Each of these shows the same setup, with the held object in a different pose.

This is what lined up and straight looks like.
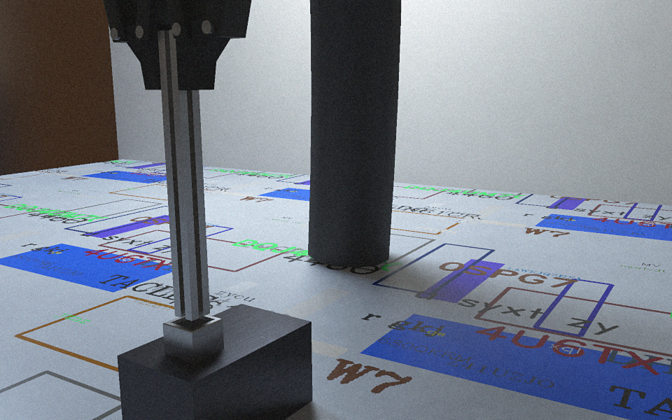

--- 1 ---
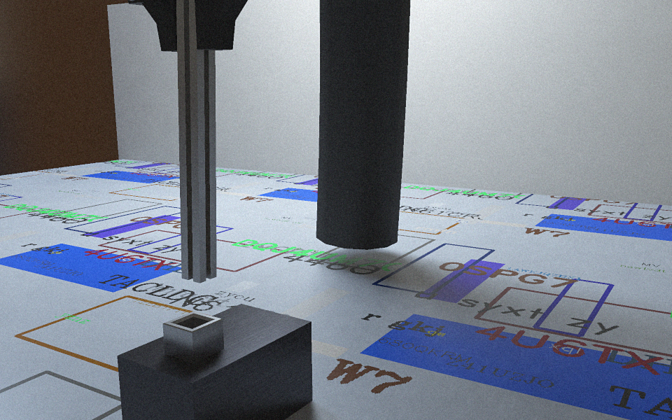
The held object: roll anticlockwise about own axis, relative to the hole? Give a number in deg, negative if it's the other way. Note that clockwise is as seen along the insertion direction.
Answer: +3

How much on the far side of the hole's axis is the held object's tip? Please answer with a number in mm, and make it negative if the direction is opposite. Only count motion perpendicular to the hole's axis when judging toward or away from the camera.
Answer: +3.1

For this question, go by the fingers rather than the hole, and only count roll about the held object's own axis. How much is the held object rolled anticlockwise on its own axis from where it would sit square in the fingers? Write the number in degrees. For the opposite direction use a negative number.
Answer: +3

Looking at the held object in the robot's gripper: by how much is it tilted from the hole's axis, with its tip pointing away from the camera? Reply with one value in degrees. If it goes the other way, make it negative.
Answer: +2
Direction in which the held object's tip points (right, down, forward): [-0.04, 0.97, 0.23]
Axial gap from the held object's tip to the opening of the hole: 17.4 mm

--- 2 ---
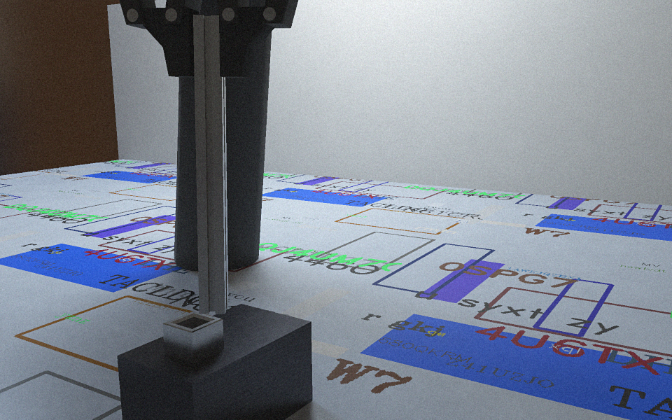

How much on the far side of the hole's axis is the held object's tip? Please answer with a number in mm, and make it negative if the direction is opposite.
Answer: -9.3

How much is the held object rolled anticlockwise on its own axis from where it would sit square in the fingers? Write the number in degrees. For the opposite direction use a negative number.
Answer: +12

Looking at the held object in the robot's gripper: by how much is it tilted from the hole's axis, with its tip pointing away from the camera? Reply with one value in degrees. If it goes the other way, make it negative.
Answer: -2
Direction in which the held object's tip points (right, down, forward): [-0.02, 0.99, 0.16]
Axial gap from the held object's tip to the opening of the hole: 7.4 mm

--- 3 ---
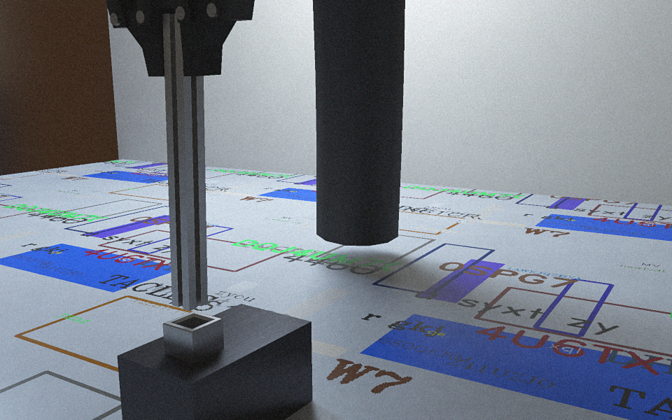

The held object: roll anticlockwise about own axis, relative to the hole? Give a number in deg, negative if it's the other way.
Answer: 0

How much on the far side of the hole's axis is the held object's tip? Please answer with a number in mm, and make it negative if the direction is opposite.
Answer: -2.2

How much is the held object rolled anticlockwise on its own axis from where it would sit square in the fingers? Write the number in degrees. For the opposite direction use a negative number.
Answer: 0

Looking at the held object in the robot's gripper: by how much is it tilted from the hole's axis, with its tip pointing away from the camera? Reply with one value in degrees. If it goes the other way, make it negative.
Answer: +3
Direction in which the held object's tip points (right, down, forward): [-0.03, 0.97, 0.24]
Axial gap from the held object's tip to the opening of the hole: 8.0 mm

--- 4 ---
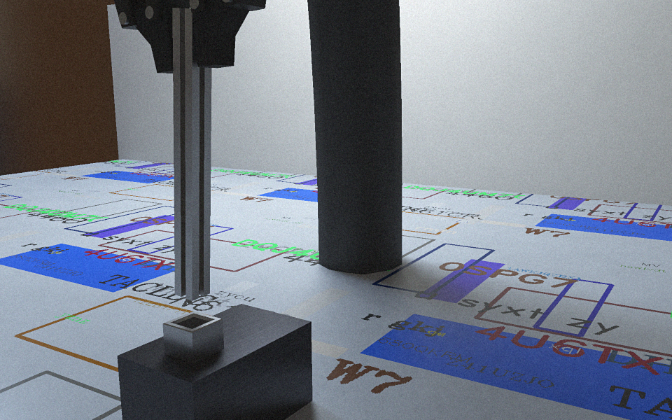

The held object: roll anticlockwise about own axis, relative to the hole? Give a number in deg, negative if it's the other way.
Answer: +1

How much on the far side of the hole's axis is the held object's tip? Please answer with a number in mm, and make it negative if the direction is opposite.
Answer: +3.3

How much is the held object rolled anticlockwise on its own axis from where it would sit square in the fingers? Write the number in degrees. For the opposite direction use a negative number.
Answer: 0

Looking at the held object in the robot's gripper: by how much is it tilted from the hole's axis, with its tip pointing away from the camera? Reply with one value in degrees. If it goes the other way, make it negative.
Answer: +5
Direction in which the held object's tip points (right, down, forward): [-0.06, 0.96, 0.27]
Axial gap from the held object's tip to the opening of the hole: 10.5 mm

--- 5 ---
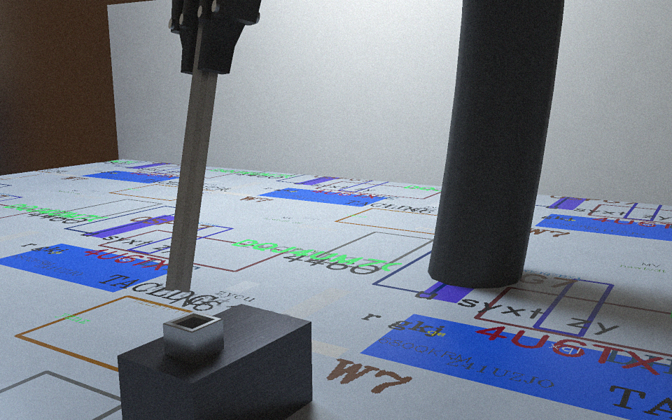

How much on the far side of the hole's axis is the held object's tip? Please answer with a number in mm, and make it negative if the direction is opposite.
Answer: +9.6

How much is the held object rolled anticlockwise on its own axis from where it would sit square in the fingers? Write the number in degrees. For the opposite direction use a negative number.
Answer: -20

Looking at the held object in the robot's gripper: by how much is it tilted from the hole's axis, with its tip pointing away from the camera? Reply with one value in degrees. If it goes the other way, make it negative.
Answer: -6
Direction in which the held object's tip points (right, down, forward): [-0.14, 0.99, 0.05]
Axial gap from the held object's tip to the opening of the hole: 11.0 mm

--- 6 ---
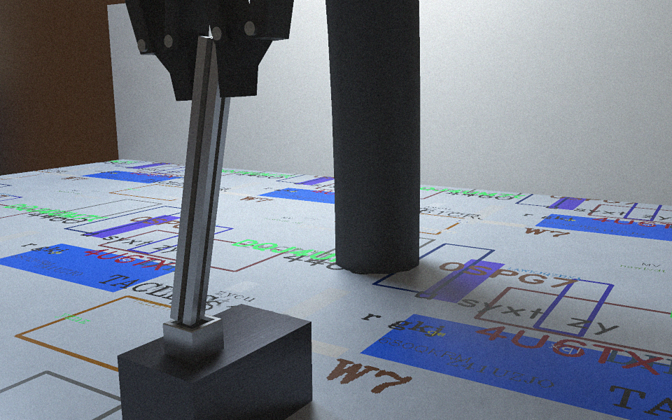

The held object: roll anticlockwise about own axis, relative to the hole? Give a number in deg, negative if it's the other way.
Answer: +12

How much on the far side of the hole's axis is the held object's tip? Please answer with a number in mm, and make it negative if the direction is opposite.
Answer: +1.0

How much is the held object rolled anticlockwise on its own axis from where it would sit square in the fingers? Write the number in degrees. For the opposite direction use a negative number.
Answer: +12

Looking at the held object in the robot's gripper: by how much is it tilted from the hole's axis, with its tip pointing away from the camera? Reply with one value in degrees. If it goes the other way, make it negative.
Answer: +8
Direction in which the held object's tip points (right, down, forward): [-0.17, 0.94, 0.29]
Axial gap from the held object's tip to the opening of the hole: 1.3 mm

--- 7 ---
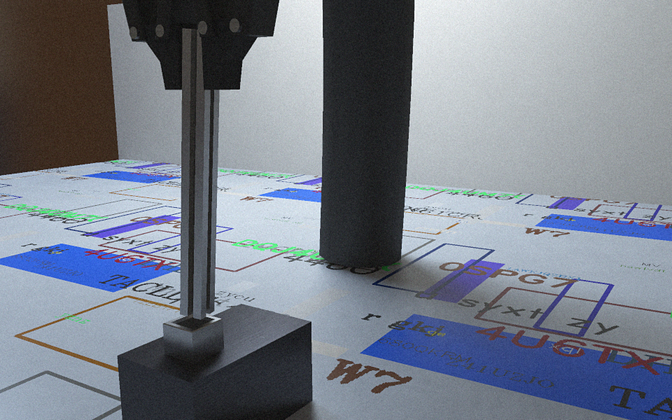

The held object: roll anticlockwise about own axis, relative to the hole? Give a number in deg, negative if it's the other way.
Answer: +13

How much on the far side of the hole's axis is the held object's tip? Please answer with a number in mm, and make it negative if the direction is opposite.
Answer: +0.6

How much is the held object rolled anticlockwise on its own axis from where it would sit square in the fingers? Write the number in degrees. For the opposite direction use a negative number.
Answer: +13

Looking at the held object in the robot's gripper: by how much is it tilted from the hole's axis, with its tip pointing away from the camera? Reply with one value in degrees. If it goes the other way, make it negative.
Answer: +4
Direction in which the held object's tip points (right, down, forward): [-0.07, 0.97, 0.25]
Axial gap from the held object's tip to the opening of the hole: 3.1 mm
